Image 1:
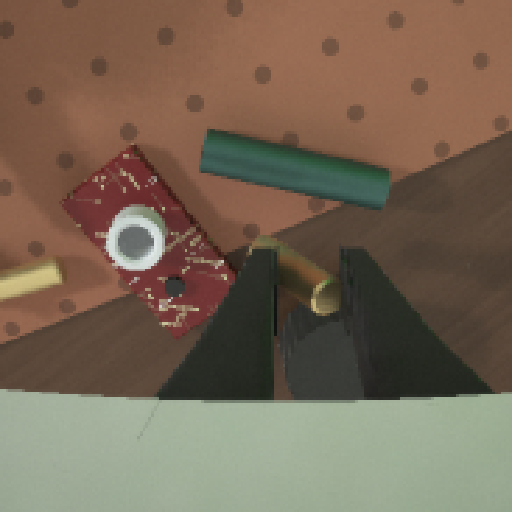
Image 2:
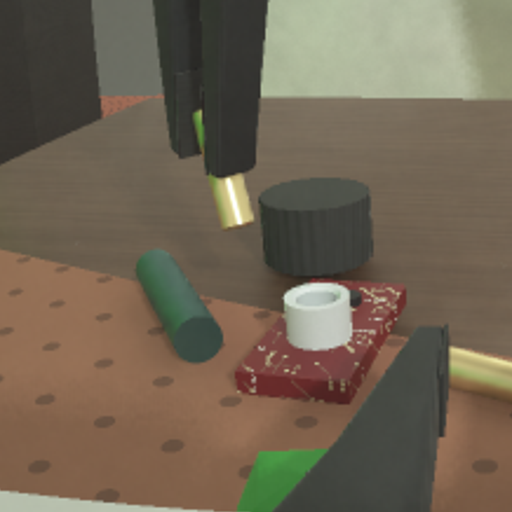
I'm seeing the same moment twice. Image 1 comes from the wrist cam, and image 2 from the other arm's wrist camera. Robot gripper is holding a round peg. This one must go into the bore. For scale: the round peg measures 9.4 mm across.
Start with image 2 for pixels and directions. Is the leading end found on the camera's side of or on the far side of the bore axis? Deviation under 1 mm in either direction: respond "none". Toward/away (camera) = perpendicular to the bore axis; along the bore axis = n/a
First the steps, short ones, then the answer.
Image 2: leading end at [239, 227], bore at [316, 295]
Image 1: leading end at [262, 250], bore at [135, 243]
Let g be the gap along the axis, d the offset away from image 2's camera, and s the offset to the right in image 2
s ≈ -18.3 mm
In image 2 it looks 20.2 mm out along the axis: 0.92 g + 0.4 d + 0.02 s = 20.2
In image 1 it looks 33.5 mm across the axis (right is positive): 0.98 d - 0.22 s = 33.5
Solving: g = 9.3 mm, d = 30.1 mm
Answer: far side
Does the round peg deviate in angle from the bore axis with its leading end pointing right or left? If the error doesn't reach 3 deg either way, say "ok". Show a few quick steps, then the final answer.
Leading end at [239, 227]
10 mm back along its center line: [229, 192]
If it were straight, that would be at [235, 192]
The difference has a component of 6.5 px left
At about 3.65 px/mm, that's 6.5 / 3.65 = 1.8 mm
Its rear end leans asin(1.8 / 10) = 10° that way, so its leading end points right
Answer: right
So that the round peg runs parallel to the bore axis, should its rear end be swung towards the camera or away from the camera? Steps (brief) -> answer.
If it were straight, the round peg would be seen about 71° from end-on
It's seen about 92° from end-on
Its rear end leans 92 - 71 = 21° away from the camera, so its leading end points towards the camera
Answer: towards
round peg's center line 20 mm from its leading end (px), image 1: [299, 276]
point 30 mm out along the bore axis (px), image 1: [124, 285]
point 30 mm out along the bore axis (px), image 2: [307, 179]
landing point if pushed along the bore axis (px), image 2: [242, 259]
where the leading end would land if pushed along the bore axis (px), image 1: [259, 239]
